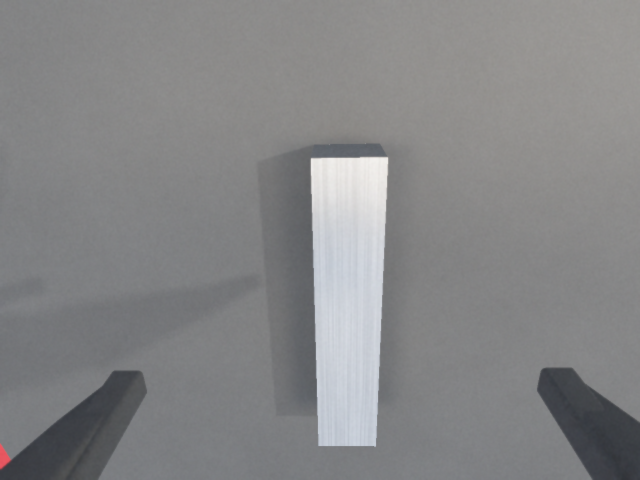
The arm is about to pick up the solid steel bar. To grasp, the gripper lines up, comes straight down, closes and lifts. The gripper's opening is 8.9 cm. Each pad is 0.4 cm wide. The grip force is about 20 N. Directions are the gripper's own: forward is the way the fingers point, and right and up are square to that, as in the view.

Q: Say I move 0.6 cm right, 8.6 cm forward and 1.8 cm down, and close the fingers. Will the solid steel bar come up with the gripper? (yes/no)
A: yes

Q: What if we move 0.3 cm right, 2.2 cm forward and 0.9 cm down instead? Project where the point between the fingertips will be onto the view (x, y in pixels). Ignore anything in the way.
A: (347, 353)

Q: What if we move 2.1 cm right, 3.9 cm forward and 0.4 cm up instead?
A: (406, 281)

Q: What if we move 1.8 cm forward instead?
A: (337, 333)

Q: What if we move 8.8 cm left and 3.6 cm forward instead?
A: (53, 303)

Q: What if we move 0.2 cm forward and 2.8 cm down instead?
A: (339, 460)

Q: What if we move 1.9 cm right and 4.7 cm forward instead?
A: (394, 281)

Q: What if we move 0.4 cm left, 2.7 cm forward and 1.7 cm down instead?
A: (325, 365)

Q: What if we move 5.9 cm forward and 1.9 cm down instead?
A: (337, 314)
